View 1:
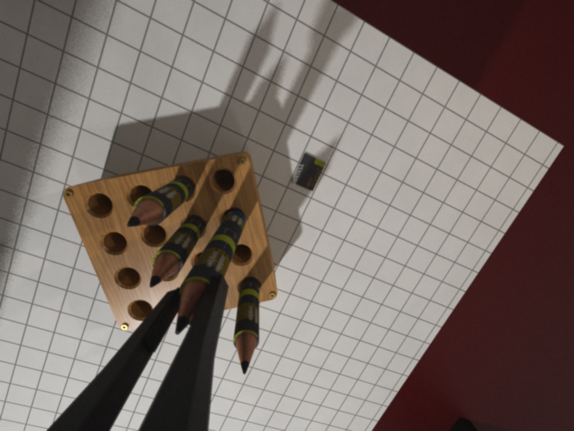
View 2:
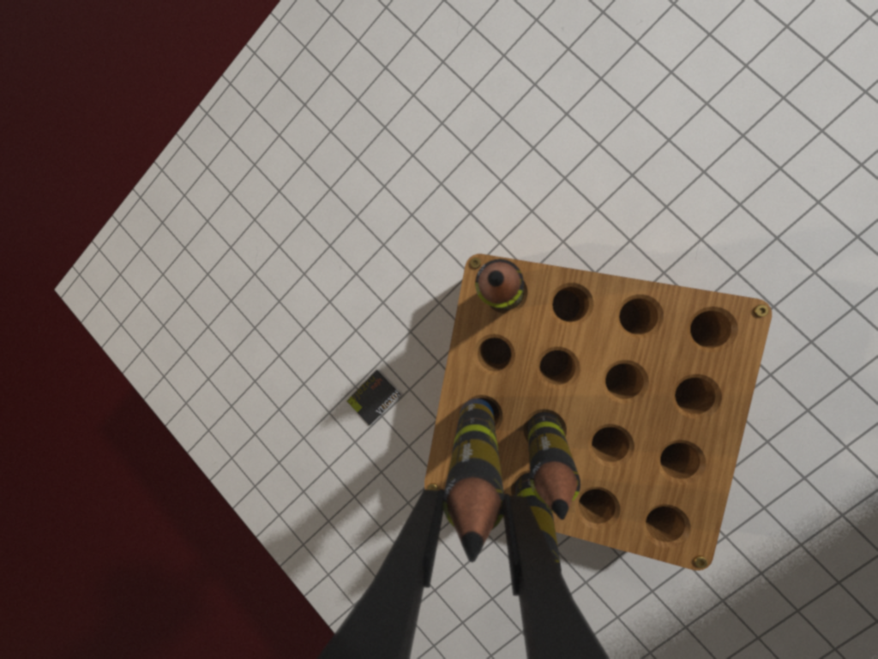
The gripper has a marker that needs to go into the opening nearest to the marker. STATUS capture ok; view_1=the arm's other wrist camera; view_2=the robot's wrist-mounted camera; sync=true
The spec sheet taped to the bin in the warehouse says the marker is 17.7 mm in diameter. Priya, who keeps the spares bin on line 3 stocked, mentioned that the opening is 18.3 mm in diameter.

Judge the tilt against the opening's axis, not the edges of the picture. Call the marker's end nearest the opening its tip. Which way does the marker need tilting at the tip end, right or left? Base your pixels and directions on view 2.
Right

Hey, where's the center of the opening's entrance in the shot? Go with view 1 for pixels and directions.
(232, 219)

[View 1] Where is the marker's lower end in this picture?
(235, 220)

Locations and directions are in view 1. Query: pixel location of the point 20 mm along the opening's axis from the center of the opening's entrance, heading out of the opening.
(230, 226)

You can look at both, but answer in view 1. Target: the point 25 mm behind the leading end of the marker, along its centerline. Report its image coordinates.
(230, 230)

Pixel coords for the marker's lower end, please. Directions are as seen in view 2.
(476, 414)

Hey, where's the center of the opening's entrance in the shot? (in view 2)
(482, 415)

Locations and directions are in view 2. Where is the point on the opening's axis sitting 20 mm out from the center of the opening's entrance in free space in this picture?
(478, 424)

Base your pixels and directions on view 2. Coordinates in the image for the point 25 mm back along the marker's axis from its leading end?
(476, 426)

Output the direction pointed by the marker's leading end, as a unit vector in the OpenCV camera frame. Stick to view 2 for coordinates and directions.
[0.10, -0.03, 0.99]

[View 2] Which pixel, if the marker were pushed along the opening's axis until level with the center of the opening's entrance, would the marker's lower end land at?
(477, 413)

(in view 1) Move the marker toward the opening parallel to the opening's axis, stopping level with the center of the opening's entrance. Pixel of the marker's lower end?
(236, 219)
